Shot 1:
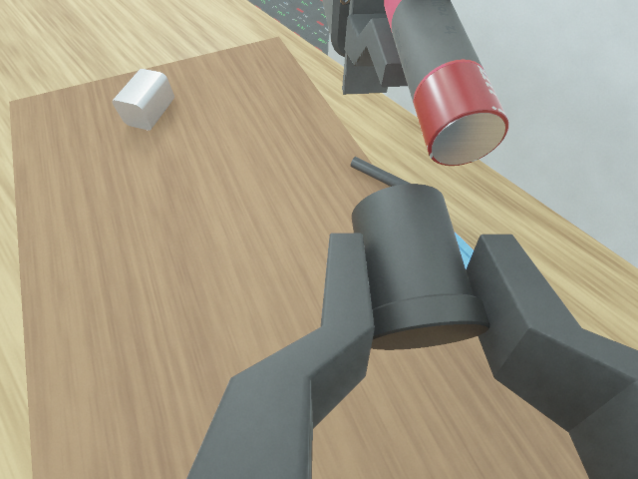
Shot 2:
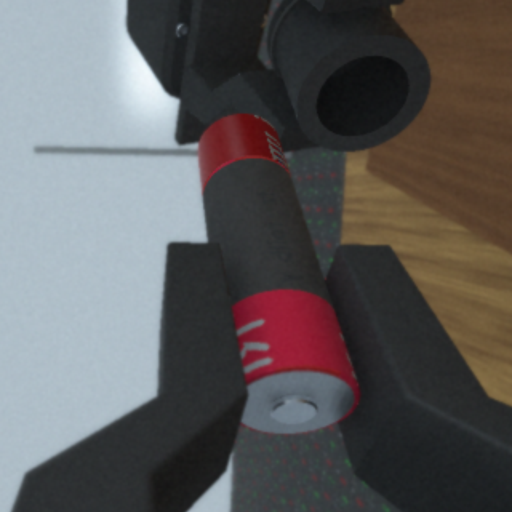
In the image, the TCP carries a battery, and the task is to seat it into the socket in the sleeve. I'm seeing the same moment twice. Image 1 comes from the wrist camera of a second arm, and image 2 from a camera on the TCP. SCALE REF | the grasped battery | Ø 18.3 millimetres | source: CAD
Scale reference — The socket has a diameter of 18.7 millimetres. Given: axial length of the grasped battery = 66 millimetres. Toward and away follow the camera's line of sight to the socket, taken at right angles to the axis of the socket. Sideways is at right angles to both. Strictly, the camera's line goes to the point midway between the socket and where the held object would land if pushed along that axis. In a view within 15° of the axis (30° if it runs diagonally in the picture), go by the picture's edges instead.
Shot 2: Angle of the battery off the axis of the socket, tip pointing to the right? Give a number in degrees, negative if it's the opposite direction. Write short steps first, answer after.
Tip at (237, 148)
50 mm back along its center line: (274, 321)
If it were straight, that would be at (268, 318)
The difference has a component of 4.5 px to the right
At about 6.35 px/mm, that's 4.5 / 6.35 = 0.7 mm
Its back end leans asin(0.7 / 50) = 1° that way, so its tip points to the left
Answer: -1
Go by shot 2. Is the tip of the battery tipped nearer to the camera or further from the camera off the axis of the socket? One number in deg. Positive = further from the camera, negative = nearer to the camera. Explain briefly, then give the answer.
If it were straight, the battery would be seen about 33° from end-on
It's seen about 34° from end-on
Its back end leans 34 - 33 = 1° further from the camera, so its tip points nearer to the camera
Answer: -1
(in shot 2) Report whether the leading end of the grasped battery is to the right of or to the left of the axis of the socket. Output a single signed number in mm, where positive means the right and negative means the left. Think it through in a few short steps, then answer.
Tip at (237, 148), socket at (361, 98)
Gap along the axis ≈ 3.2 mm
Pushed straight in, it lands at (236, 141)
Its miss has a component of 132.6 px to the left
Scale that way ≈ 4.82 px/mm
Offset = 132.6 / 4.82 = 27.5 mm
Answer: -27.5
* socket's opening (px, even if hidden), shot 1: (396, 211)
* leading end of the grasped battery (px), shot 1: (467, 141)
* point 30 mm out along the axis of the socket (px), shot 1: (380, 135)
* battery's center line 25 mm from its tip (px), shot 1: (441, 73)
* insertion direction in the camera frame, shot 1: [0.08, 0.88, -0.46]
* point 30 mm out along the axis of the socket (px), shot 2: (407, 180)
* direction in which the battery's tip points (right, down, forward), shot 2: [0.04, -0.69, 0.72]
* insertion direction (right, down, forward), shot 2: [0.06, -0.68, 0.73]
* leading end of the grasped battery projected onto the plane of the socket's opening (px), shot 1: (471, 151)
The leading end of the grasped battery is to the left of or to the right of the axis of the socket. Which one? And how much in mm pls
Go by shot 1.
21.6 mm right
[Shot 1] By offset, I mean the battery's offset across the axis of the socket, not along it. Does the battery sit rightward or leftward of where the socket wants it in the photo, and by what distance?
Rightward, 21.6 mm
